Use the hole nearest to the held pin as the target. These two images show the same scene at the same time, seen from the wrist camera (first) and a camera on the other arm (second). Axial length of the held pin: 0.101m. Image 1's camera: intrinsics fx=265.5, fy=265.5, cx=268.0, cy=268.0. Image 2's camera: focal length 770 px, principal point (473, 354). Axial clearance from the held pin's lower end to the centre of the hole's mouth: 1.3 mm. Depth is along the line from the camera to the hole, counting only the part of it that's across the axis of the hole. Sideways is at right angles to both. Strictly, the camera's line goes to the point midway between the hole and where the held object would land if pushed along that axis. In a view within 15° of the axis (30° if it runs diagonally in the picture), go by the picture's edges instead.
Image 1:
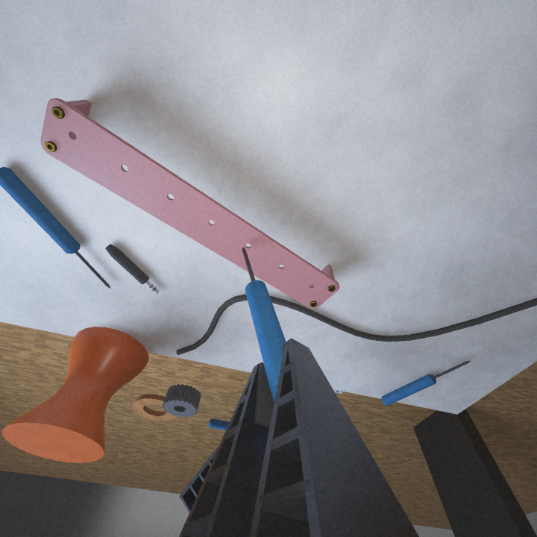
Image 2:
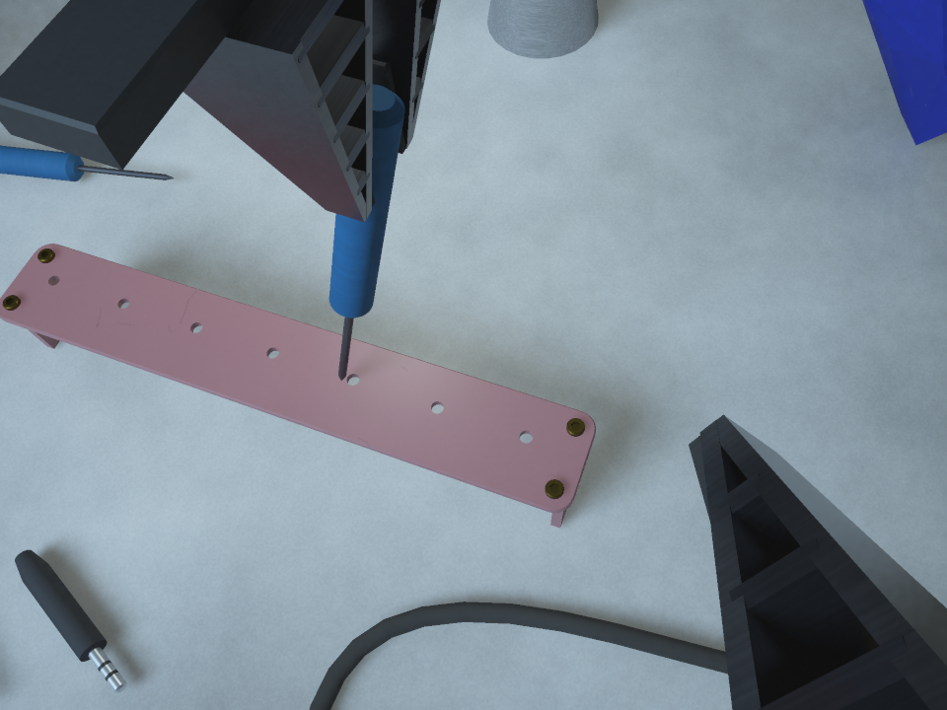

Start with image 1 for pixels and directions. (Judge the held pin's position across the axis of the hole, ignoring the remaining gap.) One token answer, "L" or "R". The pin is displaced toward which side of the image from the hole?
L
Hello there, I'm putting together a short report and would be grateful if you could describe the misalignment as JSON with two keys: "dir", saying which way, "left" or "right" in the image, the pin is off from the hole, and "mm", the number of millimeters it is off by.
{"dir": "left", "mm": 3}
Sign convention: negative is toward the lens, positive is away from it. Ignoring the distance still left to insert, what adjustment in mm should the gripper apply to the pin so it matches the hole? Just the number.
-1
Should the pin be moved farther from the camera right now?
No
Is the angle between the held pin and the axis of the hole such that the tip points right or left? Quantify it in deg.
Left, 15°
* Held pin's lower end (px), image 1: (243, 247)
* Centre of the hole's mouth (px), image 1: (248, 246)
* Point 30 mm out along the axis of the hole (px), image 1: (242, 275)
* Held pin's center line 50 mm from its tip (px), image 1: (259, 301)
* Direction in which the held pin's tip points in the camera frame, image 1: [-0.23, -0.57, 0.79]
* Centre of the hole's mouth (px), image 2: (353, 379)
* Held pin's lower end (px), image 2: (341, 380)
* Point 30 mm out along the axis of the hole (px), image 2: (329, 327)
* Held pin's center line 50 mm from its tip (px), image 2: (354, 275)
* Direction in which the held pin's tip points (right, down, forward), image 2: [-0.20, 0.51, 0.84]
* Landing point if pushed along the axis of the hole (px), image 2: (342, 382)
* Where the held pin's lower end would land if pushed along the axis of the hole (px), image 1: (243, 245)
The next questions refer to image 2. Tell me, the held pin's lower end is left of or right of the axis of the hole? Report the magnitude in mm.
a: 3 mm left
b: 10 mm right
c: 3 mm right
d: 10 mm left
a
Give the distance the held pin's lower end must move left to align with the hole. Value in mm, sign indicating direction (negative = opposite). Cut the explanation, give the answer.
-3
